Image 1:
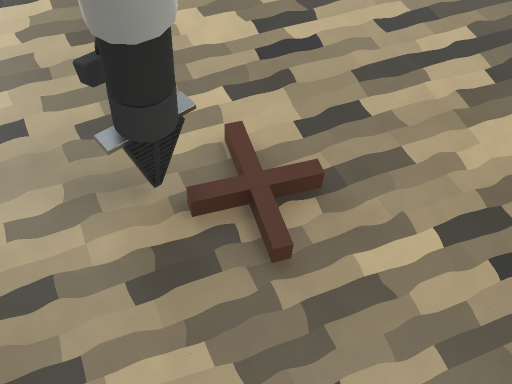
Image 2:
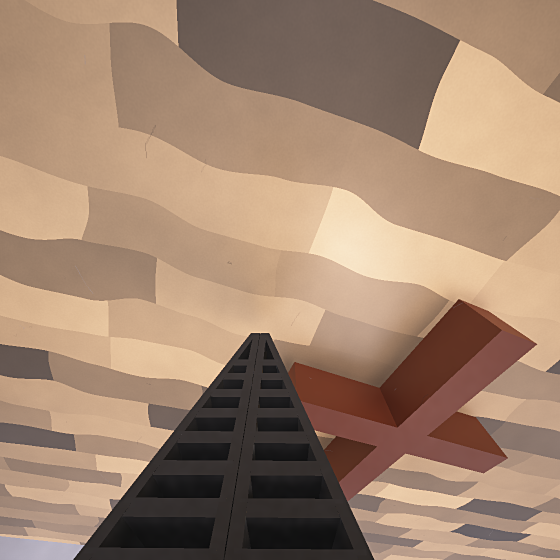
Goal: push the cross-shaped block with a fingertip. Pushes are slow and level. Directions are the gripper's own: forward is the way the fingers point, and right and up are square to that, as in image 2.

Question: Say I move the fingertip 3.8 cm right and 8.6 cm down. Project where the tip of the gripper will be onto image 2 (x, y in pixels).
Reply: (325, 445)

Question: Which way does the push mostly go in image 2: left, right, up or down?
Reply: down

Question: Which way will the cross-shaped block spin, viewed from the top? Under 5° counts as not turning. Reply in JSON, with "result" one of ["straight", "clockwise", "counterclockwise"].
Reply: {"result": "counterclockwise"}

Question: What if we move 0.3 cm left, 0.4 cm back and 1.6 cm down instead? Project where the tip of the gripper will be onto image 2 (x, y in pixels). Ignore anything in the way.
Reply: (255, 374)
